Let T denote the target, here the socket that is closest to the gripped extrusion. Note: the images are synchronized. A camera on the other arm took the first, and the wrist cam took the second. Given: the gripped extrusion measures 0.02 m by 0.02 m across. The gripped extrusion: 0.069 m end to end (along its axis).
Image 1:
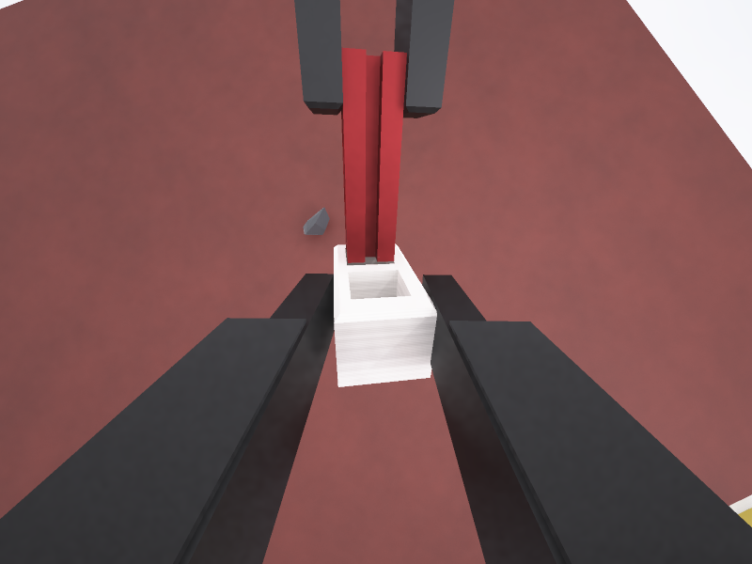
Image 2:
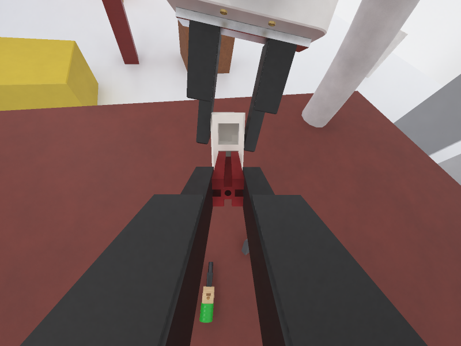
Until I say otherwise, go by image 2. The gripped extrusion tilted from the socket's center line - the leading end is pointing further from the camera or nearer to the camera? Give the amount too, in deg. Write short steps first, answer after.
If it were straight, the gripped extrusion would be seen about 17° from end-on
It's seen about 17° from end-on
Its rear end leans 17 - 17 = 0°
Answer: 0°
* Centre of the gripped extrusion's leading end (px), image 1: [368, 253]
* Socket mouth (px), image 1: [368, 255]
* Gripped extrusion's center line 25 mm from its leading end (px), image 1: [369, 197]
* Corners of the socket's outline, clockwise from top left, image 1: [345, 248], [386, 246], [395, 263], [347, 265]
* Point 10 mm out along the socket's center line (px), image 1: [368, 234]
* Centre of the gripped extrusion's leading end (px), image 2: [228, 160]
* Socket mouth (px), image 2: [228, 160]
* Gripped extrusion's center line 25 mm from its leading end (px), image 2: [228, 169]
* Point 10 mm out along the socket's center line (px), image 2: [228, 163]
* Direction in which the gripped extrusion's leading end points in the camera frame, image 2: [-0.01, -0.37, 0.93]
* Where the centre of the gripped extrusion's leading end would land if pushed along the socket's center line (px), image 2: [228, 160]
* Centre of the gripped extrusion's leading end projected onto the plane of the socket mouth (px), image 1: [368, 255]

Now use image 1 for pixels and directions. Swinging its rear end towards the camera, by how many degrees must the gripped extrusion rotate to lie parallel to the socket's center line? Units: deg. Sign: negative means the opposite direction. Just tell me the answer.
0
